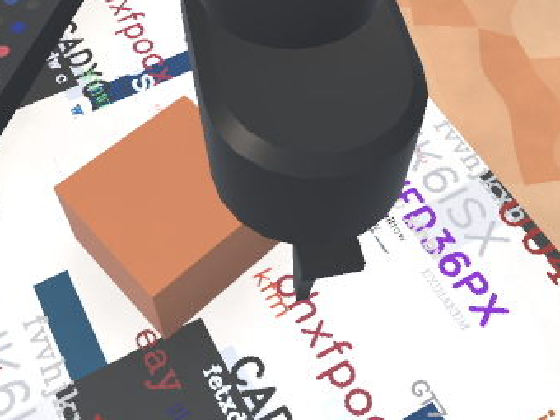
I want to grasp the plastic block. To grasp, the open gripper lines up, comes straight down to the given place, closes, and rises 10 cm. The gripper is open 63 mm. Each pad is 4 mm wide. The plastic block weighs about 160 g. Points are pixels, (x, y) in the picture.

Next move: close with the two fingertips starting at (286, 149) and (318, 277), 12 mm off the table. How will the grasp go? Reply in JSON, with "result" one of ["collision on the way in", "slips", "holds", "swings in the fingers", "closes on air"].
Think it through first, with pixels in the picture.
Way in: clear.
Between the pads: nothing. They close 6 mm to the side of it.
Answer: {"result": "closes on air"}
